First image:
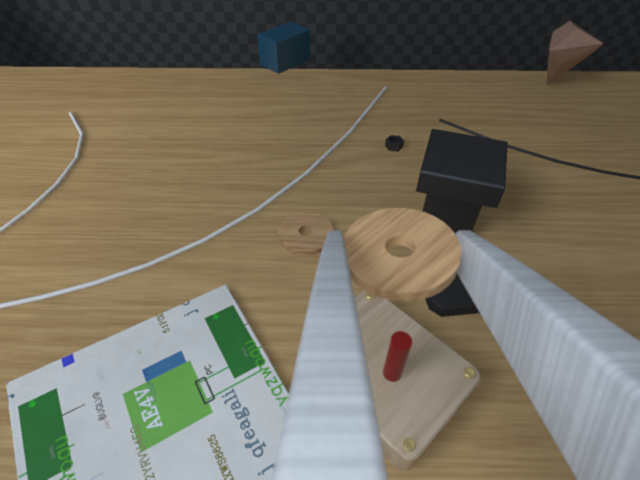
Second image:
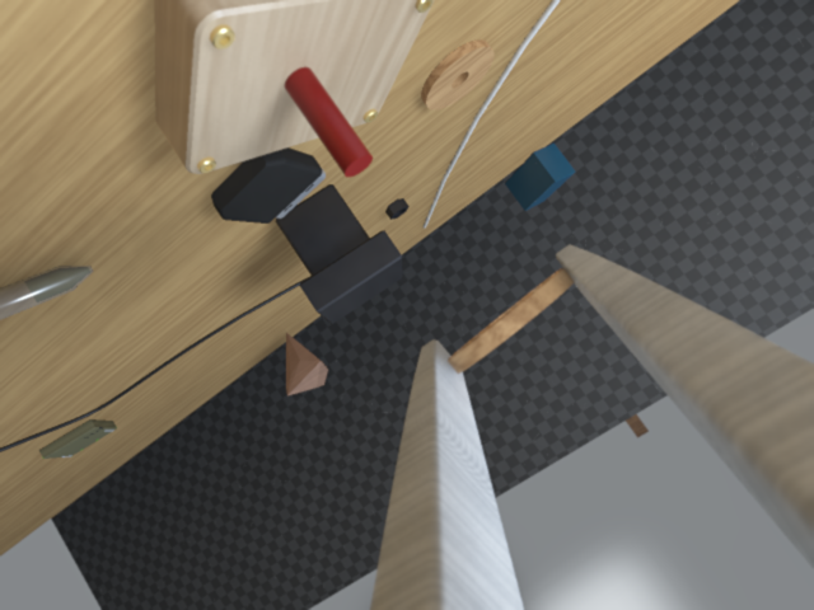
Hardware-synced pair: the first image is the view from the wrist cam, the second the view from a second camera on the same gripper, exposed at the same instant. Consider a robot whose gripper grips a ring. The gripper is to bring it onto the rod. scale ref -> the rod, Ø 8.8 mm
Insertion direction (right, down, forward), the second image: [-0.56, -0.82, 0.12]
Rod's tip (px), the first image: [401, 340]
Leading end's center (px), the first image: [399, 255]
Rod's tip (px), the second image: [358, 166]
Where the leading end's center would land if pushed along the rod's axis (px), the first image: [380, 340]
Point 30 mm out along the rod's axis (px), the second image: [423, 258]
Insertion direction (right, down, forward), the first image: [0.00, 0.67, 0.74]
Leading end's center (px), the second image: [503, 314]
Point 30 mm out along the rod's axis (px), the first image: [413, 298]

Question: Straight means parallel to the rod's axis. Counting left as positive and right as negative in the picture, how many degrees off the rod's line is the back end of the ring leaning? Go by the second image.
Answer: -4°

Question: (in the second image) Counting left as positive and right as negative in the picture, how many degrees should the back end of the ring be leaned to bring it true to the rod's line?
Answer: 4°

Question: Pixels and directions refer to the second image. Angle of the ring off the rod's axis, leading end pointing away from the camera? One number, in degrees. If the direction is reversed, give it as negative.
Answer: -1
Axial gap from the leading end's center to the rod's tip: 53.1 mm

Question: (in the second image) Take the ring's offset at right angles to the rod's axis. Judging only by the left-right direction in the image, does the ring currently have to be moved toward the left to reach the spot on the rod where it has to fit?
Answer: Yes

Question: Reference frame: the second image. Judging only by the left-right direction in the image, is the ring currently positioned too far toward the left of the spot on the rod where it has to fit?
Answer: No
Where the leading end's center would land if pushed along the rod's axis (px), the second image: [384, 145]
